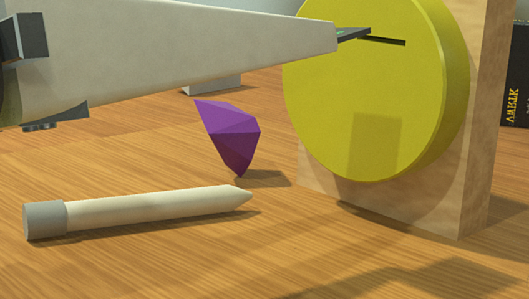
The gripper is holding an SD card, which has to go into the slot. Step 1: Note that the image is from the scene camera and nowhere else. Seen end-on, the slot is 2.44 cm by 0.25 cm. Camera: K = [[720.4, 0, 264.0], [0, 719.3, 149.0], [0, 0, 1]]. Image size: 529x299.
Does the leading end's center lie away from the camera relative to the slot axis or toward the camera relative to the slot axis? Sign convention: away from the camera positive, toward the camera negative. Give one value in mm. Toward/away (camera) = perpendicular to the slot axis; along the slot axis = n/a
-4.4
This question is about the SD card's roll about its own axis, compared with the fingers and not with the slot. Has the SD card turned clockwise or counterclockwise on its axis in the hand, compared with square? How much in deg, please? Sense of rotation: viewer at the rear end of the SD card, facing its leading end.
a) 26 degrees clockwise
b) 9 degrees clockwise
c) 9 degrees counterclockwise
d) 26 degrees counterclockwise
b
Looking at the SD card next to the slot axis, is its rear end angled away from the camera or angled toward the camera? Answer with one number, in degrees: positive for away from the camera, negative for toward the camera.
2
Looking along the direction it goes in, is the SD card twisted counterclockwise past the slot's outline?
Yes.
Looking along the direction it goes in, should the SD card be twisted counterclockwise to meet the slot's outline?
No.
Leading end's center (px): (346, 30)
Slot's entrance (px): (380, 39)
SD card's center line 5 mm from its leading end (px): (337, 32)
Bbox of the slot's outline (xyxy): [356, 33, 405, 46]
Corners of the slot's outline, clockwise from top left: (357, 33), (405, 40), (405, 46), (356, 39)
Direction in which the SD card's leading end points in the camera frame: [0.73, -0.30, 0.62]
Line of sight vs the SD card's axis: 43 degrees
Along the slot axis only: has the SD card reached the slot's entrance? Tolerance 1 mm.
No
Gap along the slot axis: 26.2 mm
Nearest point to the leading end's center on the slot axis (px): (337, 43)
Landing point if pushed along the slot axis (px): (389, 27)
